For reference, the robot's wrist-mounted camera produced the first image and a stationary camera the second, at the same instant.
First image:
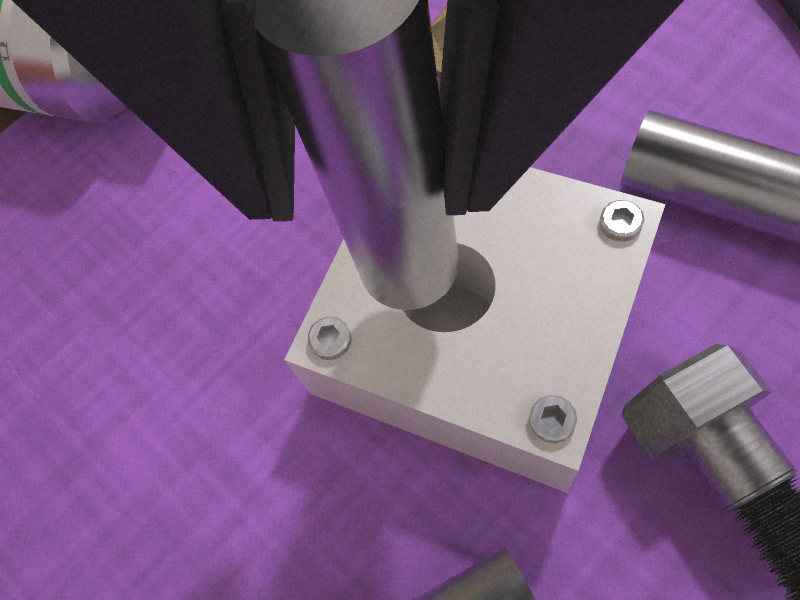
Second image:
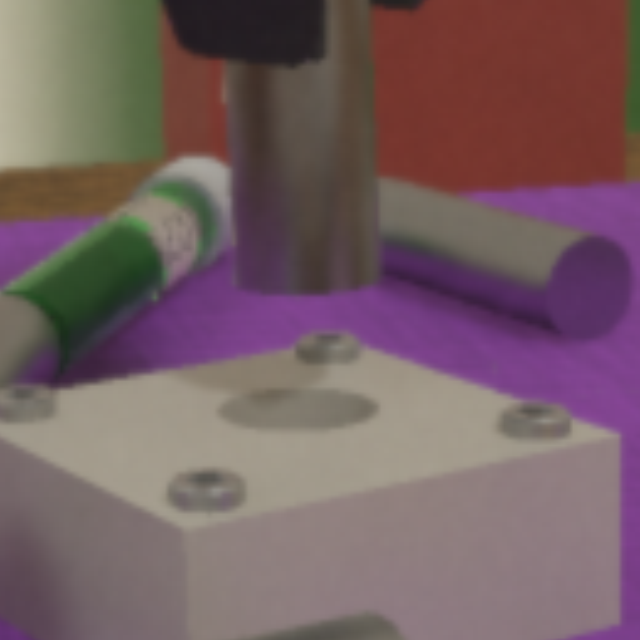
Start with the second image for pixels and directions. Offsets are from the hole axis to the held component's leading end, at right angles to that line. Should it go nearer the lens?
Yes
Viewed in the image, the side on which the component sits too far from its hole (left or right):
Right
